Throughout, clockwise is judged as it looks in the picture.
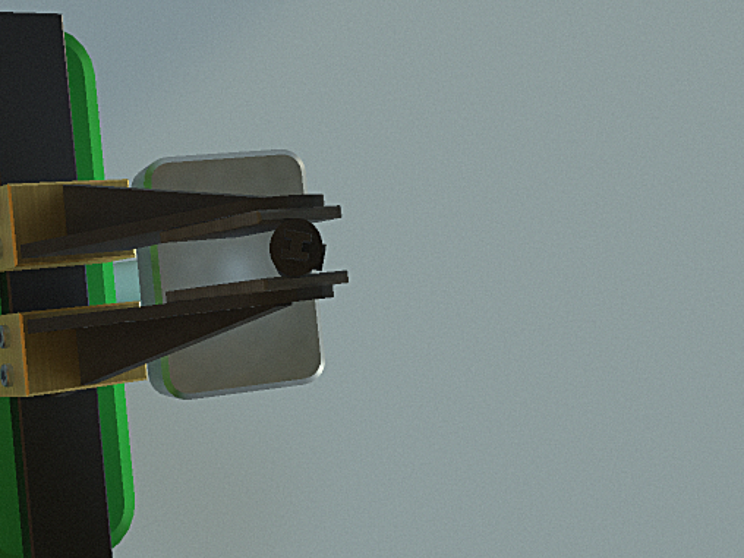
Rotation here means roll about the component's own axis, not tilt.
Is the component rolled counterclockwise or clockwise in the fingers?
clockwise
